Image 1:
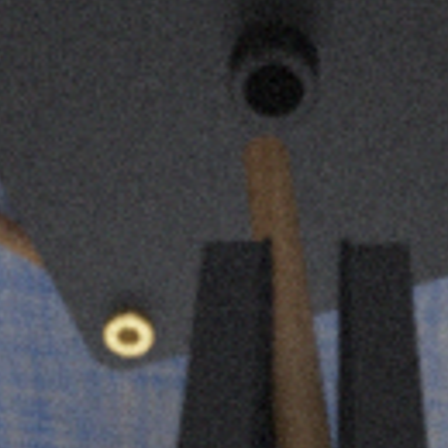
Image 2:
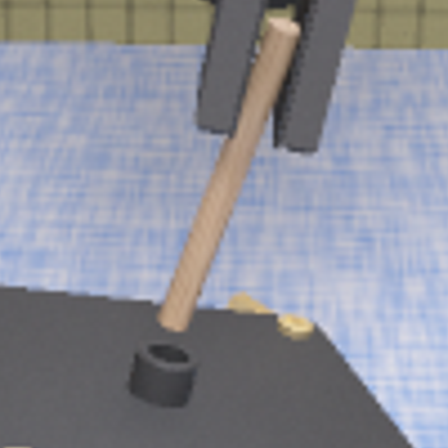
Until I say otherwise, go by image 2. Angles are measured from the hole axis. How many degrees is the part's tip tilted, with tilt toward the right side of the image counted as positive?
-5°
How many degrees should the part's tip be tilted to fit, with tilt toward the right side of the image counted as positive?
5°
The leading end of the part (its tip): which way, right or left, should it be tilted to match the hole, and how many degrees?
Right, 5°
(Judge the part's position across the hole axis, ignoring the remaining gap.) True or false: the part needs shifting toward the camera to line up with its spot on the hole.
False
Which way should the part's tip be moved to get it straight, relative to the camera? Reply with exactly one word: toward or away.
toward
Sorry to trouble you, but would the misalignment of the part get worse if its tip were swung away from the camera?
Yes
